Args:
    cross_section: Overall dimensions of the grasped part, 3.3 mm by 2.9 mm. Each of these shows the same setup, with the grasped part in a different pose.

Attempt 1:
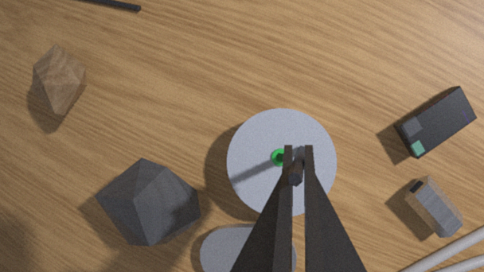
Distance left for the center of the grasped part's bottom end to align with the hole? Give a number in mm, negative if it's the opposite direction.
8.3
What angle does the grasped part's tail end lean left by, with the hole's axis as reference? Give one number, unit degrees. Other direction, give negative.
1
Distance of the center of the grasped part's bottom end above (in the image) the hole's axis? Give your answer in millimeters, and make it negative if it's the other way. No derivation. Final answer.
3.2
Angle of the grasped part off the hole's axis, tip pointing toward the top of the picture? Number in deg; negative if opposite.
0

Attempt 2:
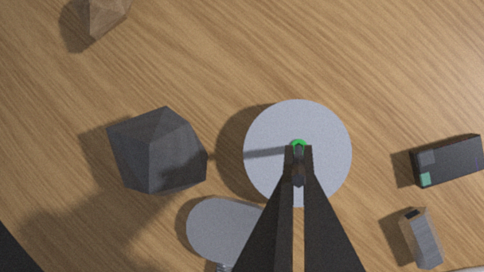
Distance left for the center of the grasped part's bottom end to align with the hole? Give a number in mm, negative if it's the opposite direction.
-0.1
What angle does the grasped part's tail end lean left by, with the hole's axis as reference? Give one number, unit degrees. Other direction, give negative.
0
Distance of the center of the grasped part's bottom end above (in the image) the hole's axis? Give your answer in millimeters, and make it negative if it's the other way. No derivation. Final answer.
-0.1
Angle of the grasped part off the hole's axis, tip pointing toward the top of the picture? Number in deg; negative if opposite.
0

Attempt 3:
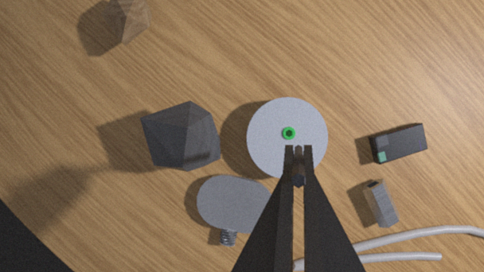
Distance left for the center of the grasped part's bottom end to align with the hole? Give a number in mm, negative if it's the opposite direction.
-2.9
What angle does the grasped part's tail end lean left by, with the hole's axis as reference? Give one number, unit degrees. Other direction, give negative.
9
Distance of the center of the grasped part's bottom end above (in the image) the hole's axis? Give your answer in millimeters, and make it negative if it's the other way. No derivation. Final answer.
-3.6
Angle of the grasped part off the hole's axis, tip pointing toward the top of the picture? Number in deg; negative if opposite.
1

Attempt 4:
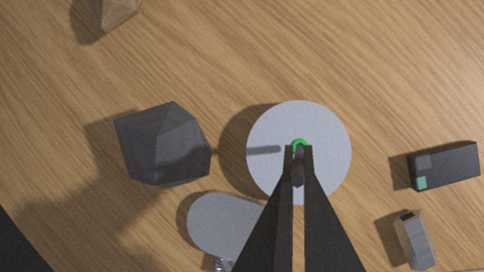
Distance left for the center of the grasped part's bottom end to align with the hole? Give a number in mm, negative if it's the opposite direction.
-0.3
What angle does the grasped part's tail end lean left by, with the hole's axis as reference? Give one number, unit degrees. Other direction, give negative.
1
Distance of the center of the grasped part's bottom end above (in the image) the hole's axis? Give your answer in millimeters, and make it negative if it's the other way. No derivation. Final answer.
0.1
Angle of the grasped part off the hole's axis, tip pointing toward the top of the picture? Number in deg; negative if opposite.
0
